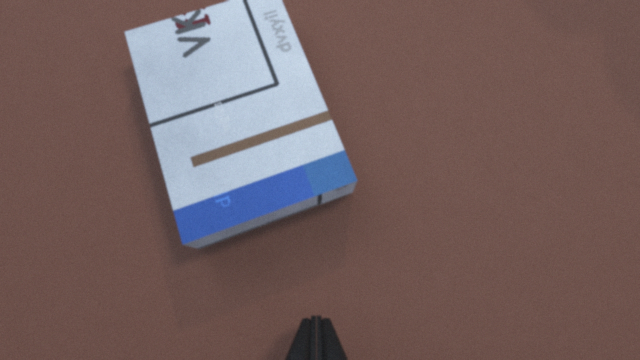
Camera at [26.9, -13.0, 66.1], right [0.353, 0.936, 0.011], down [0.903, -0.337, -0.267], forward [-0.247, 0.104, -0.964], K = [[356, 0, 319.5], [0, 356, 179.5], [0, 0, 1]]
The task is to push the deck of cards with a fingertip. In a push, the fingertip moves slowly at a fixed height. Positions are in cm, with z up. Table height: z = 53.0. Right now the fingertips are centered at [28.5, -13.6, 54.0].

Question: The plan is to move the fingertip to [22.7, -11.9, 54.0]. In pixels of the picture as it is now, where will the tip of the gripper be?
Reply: [303, 154]

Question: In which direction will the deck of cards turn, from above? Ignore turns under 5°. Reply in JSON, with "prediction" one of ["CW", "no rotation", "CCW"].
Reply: {"prediction": "CCW"}

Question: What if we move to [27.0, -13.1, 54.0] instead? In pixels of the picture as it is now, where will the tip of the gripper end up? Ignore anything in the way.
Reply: [313, 285]

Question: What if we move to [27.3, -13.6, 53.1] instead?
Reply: [304, 297]
